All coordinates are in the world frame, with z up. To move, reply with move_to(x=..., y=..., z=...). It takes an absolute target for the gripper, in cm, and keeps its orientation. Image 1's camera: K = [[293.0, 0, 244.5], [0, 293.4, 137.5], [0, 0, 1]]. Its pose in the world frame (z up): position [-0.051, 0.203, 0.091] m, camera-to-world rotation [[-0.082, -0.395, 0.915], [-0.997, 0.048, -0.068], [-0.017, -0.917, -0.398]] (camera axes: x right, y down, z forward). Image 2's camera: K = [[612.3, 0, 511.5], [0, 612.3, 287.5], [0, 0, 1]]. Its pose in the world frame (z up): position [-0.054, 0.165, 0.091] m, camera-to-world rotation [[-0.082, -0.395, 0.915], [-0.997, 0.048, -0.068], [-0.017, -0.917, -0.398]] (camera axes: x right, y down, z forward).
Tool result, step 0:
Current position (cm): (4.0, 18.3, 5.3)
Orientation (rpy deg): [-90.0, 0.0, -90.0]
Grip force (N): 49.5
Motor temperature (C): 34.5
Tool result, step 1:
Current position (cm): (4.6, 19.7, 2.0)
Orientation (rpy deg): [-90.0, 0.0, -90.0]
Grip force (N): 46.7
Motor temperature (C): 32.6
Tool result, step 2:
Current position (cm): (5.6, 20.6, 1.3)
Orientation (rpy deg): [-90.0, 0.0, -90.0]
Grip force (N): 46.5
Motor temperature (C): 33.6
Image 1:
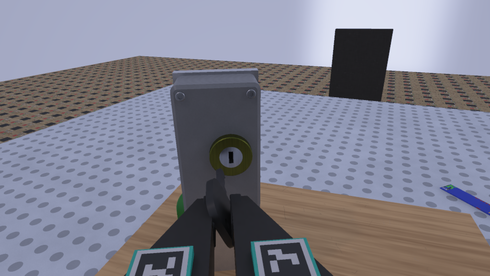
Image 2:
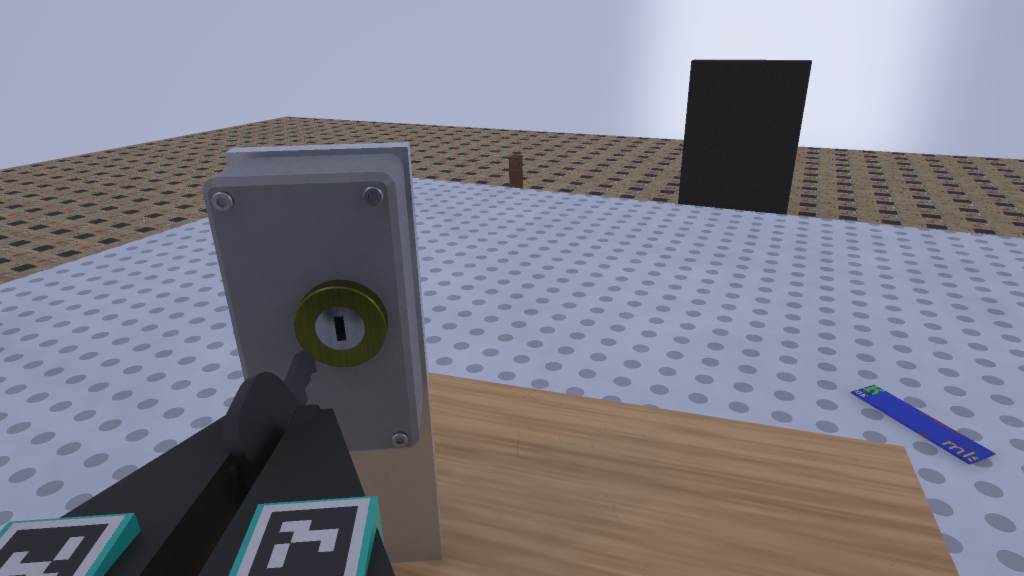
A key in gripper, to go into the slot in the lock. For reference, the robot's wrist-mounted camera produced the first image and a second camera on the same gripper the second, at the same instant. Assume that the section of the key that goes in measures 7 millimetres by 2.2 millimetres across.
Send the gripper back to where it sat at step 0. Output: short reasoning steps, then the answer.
Now at (5.6, 20.6, 1.3)
Move by (-1.6, -2.3, 4.0)
x: 5.6 - 1.6 = 4.0
y: 20.6 - 2.3 = 18.3
z: 1.3 + 4.0 = 5.3
Answer: move_to(x=4.0, y=18.3, z=5.3)

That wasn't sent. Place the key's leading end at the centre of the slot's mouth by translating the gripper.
move_to(x=6.8, y=20.0, z=1.5)
